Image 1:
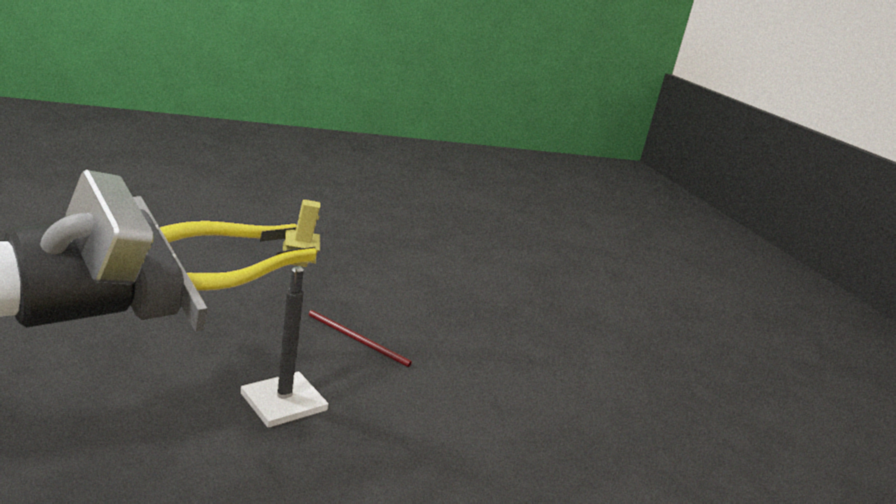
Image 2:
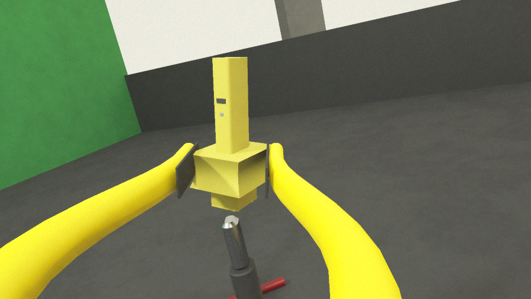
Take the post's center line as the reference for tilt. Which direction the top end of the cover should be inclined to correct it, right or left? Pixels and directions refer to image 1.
It should be inclined to the left.
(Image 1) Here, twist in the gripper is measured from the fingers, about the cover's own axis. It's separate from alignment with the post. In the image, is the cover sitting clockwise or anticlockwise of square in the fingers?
clockwise
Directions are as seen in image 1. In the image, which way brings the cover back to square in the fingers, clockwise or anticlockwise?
anticlockwise
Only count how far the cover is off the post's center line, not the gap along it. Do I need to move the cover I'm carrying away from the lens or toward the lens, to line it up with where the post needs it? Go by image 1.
I need to move it away from the lens.
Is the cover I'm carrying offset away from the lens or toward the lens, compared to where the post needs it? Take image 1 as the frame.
It's offset toward the lens.
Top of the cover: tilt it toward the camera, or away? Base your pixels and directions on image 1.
Away
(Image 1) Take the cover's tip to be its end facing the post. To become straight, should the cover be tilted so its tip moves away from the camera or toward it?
It should be tilted so its tip moves toward the camera.
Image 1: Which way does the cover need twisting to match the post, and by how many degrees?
Counterclockwise, 28°
